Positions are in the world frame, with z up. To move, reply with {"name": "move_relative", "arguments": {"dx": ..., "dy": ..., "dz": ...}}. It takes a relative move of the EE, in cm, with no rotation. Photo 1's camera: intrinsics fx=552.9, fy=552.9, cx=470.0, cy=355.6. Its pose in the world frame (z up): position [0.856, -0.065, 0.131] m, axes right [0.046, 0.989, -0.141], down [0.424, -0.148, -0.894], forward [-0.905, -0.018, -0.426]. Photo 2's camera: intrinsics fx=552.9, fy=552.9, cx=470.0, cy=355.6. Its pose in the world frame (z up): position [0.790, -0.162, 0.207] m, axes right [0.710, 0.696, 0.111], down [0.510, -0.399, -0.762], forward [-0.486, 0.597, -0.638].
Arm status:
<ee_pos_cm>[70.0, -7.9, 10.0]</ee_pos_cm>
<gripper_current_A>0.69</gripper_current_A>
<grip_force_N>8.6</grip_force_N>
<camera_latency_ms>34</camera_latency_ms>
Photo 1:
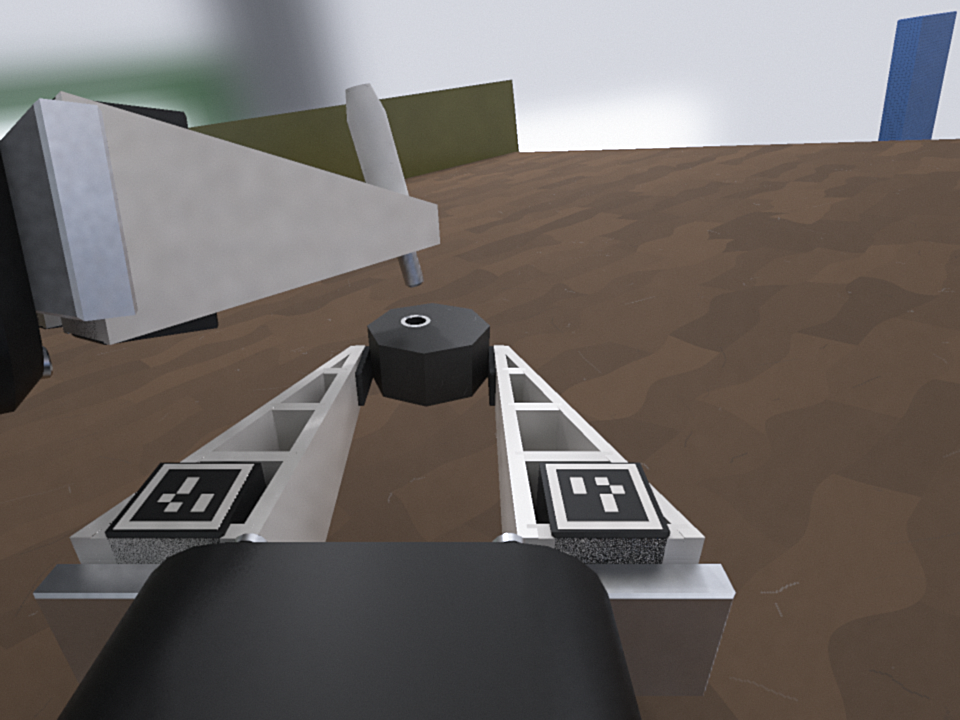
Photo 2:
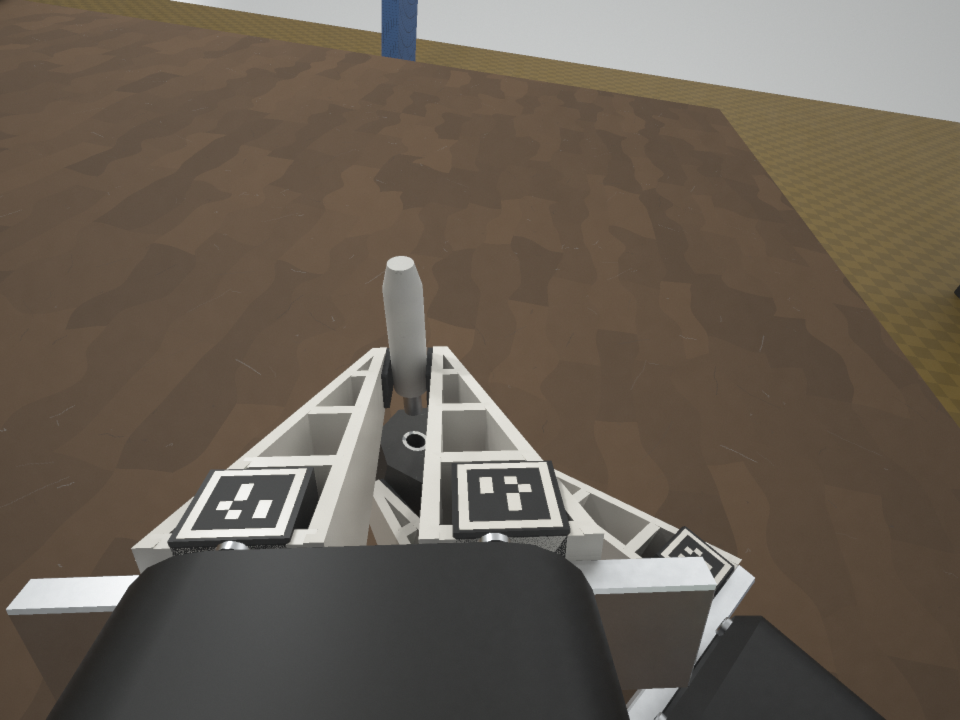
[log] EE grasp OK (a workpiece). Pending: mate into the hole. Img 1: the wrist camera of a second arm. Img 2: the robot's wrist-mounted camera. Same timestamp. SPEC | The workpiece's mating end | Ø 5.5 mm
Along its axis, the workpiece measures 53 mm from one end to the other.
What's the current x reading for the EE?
70.0 cm
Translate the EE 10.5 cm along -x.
{"name": "move_relative", "arguments": {"dx": -10.5, "dy": 0.0, "dz": 0.0}}
